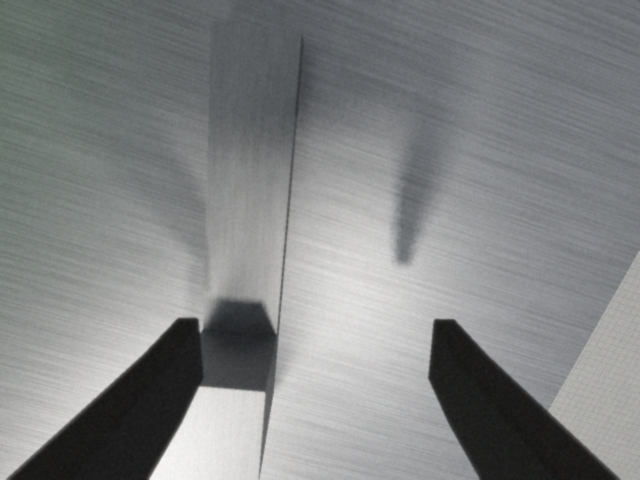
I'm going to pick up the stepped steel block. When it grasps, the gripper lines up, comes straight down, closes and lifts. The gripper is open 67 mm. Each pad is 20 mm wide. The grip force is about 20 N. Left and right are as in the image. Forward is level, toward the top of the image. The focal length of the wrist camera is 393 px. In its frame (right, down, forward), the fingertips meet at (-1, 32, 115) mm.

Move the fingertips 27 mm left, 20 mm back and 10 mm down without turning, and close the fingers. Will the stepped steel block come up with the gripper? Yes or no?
Yes

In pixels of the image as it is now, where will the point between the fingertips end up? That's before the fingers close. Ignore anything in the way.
(233, 388)
